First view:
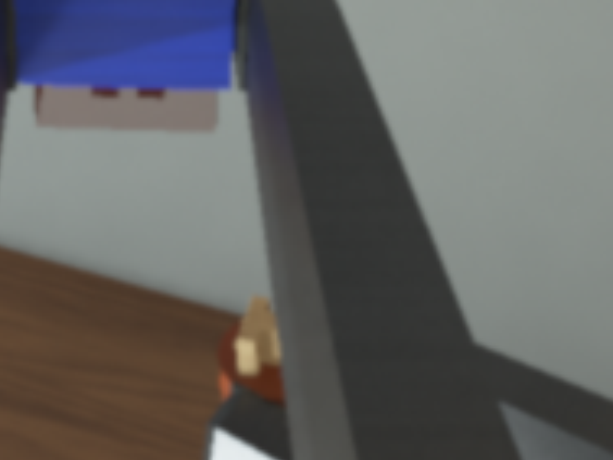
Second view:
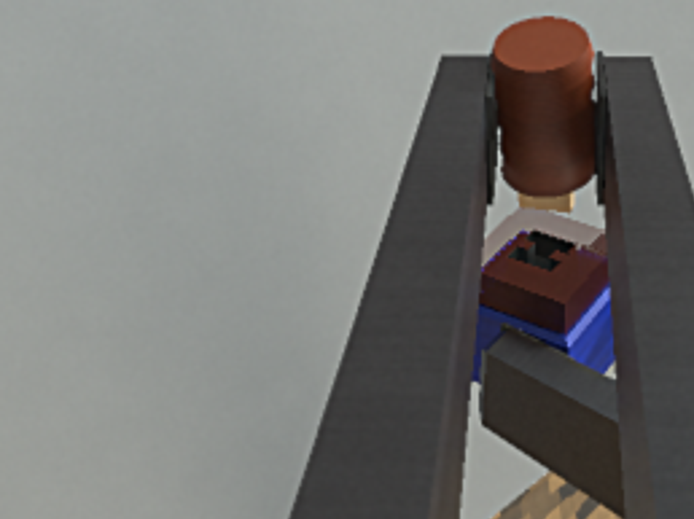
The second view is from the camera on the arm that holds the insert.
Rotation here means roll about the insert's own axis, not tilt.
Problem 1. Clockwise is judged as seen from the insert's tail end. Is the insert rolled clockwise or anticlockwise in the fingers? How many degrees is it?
14° clockwise
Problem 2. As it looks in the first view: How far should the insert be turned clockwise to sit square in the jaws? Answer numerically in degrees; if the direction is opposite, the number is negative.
14
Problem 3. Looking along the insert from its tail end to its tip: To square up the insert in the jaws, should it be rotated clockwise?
no
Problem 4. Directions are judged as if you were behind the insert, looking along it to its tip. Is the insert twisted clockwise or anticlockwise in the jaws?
clockwise
